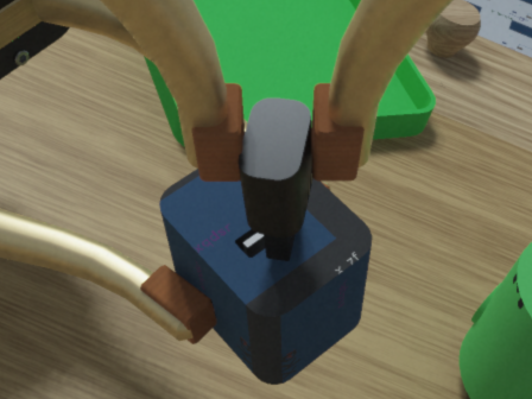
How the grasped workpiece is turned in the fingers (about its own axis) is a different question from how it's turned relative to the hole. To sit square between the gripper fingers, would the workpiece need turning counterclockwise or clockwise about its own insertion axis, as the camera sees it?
Counterclockwise

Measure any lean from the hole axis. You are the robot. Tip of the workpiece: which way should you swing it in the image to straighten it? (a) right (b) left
b

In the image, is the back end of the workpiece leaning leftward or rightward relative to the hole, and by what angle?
Leftward, 2°

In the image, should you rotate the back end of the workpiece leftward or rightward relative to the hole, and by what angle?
Rightward, 2°

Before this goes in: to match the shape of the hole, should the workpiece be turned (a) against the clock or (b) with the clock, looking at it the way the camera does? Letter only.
b

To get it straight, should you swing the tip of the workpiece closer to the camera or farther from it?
closer

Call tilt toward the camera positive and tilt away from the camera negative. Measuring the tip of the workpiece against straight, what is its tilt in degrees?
-2°

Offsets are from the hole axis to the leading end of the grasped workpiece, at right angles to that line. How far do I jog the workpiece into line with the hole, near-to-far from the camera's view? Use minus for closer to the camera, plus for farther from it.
+2 mm

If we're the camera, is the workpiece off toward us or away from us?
toward us

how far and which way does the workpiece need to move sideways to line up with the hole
3 mm left

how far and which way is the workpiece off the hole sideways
3 mm right
